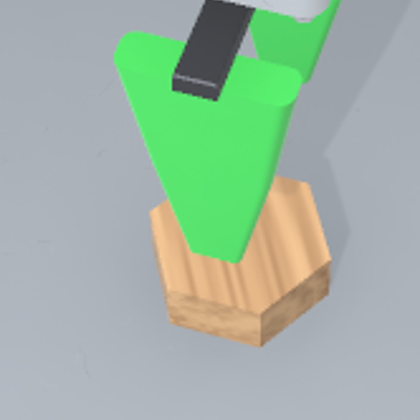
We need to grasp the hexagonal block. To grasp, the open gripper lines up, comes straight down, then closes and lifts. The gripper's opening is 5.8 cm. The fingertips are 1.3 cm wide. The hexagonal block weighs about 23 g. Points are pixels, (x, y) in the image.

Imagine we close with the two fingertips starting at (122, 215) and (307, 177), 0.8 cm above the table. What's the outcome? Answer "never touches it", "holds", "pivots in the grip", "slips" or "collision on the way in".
slips
